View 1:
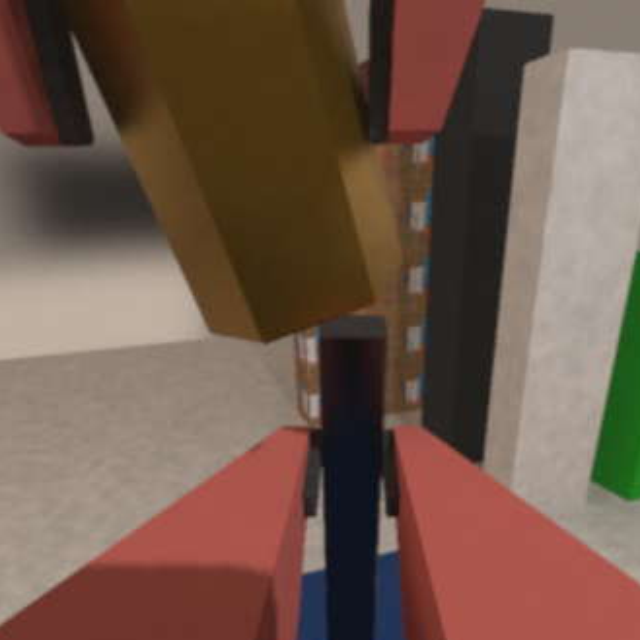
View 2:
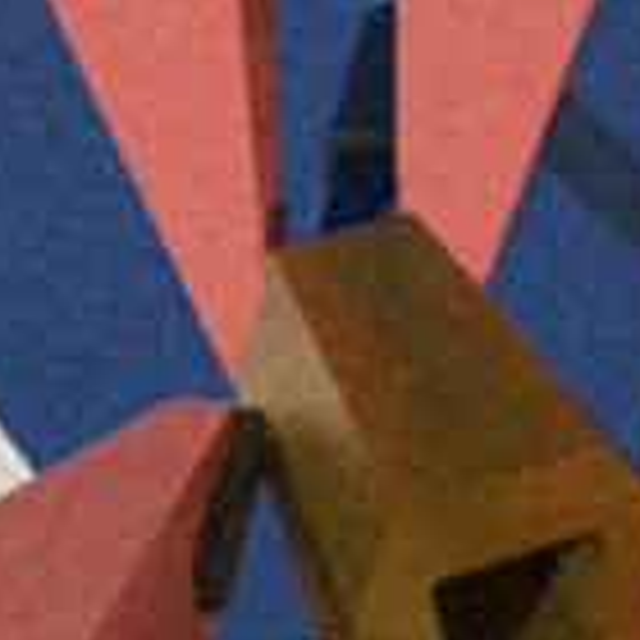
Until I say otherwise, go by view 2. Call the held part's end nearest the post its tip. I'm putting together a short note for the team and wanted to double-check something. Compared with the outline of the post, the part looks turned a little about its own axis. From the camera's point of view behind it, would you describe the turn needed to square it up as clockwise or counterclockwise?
Clockwise

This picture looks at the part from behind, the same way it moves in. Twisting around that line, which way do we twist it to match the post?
Clockwise.

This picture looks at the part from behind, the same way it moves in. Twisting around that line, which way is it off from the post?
Counterclockwise.

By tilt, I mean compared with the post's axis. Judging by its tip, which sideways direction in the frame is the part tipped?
Left

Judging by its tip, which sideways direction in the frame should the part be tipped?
Right

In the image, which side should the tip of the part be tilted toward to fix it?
Right

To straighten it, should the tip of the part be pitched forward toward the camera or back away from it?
The tip should be pitched forward toward the camera.

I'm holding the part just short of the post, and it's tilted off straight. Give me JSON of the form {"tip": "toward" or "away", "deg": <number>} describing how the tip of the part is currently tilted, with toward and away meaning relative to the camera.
{"tip": "away", "deg": 4}

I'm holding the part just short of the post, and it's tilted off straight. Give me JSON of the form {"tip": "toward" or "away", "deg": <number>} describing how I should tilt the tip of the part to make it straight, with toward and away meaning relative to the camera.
{"tip": "toward", "deg": 4}

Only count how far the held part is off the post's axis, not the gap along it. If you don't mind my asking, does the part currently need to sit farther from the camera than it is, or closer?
farther

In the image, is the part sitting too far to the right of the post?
Yes
